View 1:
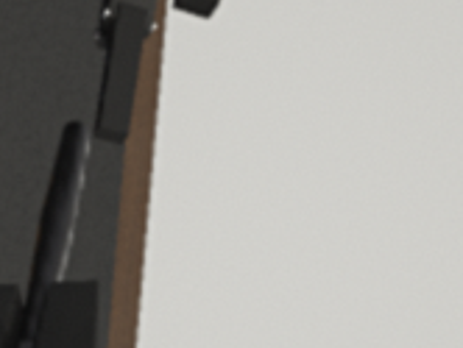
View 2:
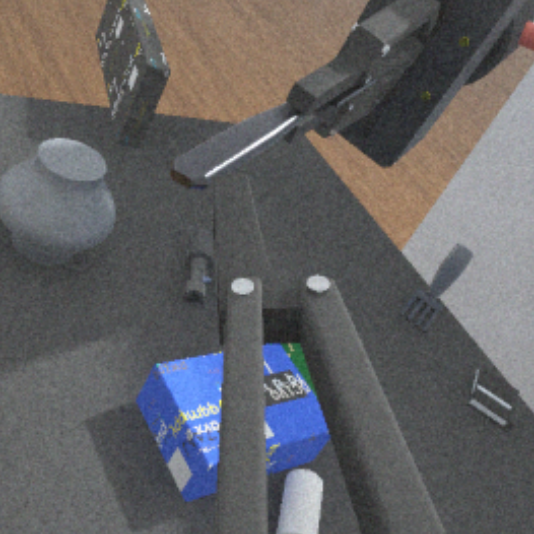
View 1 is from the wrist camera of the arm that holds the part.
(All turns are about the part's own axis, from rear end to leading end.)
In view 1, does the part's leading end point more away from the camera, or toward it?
away
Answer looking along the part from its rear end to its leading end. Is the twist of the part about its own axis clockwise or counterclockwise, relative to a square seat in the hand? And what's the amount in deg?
clockwise, 15°
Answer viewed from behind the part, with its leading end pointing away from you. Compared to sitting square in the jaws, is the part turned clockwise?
yes
